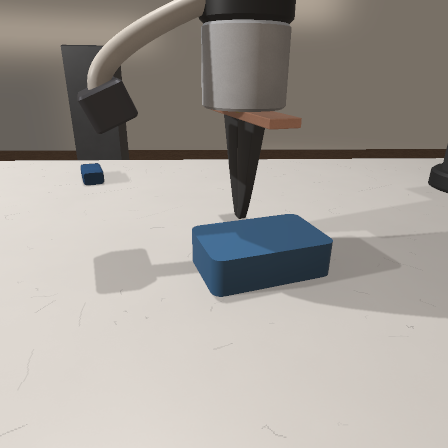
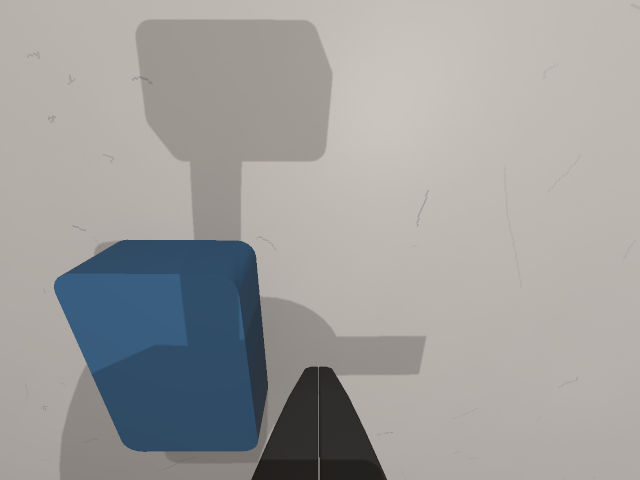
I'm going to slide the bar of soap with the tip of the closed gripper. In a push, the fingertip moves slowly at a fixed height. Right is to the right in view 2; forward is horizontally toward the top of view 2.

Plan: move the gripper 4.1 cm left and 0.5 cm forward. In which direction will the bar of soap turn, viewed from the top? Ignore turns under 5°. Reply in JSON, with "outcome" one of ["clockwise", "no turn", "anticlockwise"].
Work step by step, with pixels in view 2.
The push goes from (318, 371) to (210, 361).
In view 2, it goes mostly left.
The center of mass is at (187, 351). Projected to the push's height, it's at (182, 359).
The push's line passes through the center of mass.
Pushing left, through the center of mass, slides it with almost no turn.
Answer: {"outcome": "no turn"}

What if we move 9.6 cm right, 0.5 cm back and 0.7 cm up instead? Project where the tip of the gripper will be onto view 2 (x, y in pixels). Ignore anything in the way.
(570, 394)

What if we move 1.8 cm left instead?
(271, 371)
